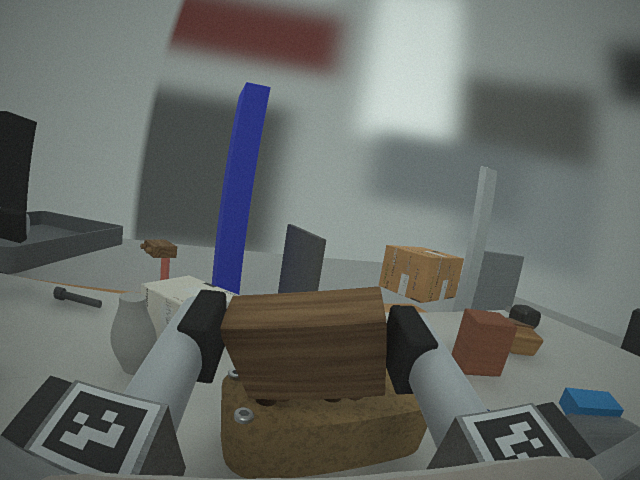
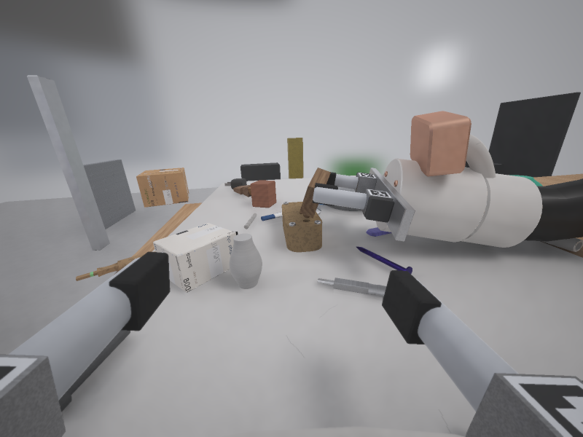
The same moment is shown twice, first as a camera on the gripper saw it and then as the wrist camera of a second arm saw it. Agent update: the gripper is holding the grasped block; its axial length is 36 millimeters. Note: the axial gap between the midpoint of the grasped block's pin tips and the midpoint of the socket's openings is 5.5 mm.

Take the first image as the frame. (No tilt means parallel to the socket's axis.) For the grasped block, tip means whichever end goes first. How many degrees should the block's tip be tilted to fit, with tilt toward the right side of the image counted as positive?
-14°
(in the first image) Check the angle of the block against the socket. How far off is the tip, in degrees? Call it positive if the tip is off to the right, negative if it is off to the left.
+14°
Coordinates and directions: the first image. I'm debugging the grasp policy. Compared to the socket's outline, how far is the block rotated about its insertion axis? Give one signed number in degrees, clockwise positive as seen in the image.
22°
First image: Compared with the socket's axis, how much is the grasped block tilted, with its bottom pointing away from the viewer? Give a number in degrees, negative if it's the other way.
21
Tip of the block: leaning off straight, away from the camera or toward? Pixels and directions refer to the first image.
Away
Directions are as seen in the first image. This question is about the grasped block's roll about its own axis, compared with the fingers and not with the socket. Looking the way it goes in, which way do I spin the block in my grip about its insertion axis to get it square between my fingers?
Counterclockwise
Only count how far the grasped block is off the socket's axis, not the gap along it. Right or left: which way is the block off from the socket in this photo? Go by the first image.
It's off to the right.
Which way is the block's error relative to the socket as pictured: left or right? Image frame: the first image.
Right
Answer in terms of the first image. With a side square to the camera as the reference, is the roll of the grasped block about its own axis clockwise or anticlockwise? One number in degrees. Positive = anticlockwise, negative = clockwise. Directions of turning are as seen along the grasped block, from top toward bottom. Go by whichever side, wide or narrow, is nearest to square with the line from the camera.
-13
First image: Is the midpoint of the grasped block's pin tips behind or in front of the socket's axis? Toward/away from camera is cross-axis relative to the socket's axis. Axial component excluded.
In front
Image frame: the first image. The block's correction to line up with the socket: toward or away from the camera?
Away
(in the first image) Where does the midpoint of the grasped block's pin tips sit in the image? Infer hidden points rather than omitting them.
[319, 394]
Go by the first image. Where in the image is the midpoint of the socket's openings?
[299, 398]
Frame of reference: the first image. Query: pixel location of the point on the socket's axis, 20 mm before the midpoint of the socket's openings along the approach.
[308, 347]
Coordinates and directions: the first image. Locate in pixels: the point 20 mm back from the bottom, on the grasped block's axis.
[310, 352]
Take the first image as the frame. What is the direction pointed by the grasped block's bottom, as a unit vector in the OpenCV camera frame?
[0.12, 0.89, 0.45]
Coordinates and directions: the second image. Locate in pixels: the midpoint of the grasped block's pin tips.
[309, 209]
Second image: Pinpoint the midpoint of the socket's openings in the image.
[304, 216]
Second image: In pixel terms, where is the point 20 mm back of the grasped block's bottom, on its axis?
[315, 193]
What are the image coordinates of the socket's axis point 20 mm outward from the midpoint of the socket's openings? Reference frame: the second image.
[304, 196]
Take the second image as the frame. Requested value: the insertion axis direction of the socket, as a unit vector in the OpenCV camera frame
[0.04, 0.94, 0.34]
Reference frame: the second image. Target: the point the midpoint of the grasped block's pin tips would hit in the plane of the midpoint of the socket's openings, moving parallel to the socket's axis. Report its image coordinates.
[309, 215]
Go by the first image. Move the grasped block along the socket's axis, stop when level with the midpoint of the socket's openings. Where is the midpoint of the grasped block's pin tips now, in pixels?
[316, 407]
